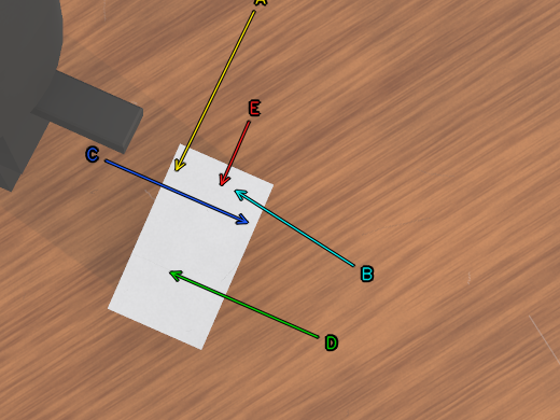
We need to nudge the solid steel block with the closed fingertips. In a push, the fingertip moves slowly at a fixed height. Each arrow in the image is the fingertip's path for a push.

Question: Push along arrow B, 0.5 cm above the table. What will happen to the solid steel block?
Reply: It slides, and turns counterclockwise by about 45° (seen from above).

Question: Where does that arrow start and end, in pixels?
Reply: From (353, 265) to (236, 191)
